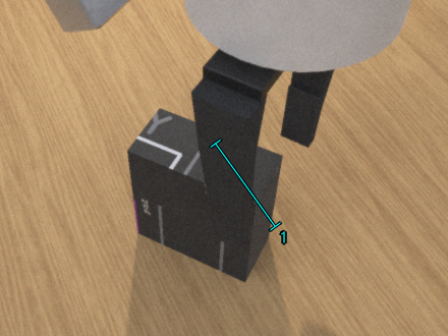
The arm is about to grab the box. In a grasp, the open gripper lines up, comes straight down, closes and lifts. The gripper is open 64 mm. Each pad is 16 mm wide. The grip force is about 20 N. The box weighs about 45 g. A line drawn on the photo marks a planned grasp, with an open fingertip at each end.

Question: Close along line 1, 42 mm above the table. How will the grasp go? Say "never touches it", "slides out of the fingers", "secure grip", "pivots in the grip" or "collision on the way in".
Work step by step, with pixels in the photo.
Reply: Open fingertips: (215, 143) and (275, 226)
Way in: clear.
The fingers overlap it by 35 mm from their tips.
They meet a corner or a slope.
That's too steep for friction to hold.
Answer: slides out of the fingers
